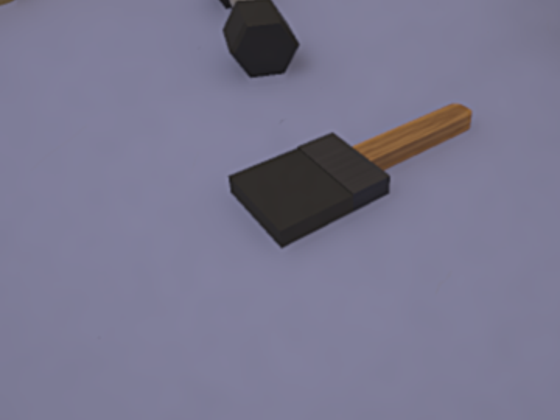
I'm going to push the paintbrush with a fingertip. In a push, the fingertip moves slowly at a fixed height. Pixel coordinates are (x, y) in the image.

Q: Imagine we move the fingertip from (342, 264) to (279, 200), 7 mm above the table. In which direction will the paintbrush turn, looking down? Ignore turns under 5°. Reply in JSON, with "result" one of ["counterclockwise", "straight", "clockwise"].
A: {"result": "clockwise"}
